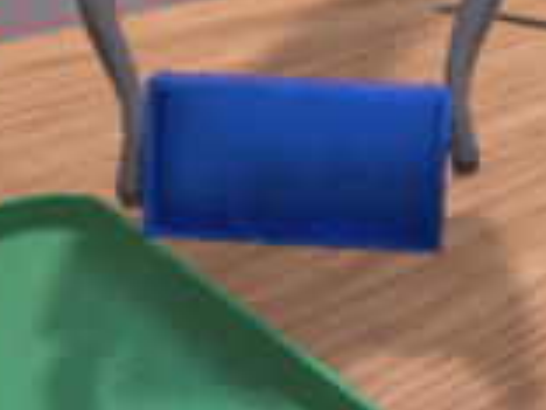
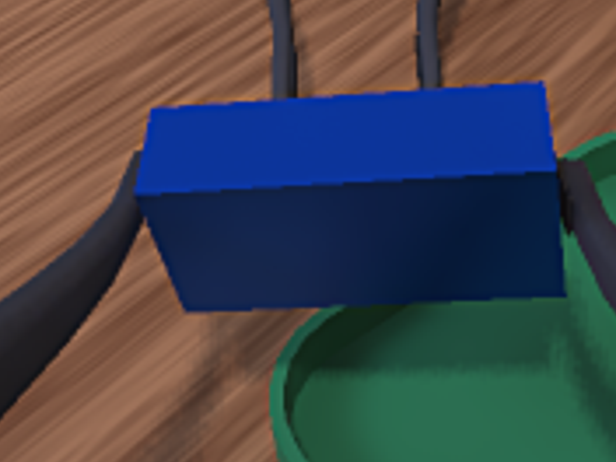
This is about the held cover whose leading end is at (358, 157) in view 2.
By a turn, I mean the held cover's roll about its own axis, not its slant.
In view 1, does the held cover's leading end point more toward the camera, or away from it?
Toward

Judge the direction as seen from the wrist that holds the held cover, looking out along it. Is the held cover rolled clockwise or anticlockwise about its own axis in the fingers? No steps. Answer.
Anticlockwise

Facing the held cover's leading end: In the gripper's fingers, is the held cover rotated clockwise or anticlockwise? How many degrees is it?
9 degrees clockwise

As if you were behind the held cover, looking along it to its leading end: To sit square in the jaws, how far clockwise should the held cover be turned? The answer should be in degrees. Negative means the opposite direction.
9

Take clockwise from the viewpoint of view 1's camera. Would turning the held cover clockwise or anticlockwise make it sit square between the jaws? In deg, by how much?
9 degrees anticlockwise
